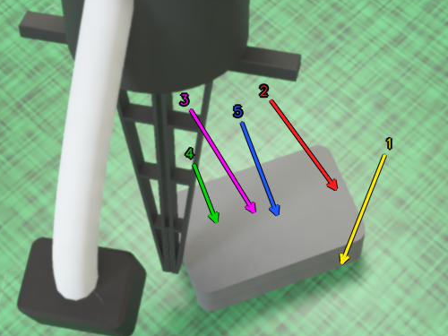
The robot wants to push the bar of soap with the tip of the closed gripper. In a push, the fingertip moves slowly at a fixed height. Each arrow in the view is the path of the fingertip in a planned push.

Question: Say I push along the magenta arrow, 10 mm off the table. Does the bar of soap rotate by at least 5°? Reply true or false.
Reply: false
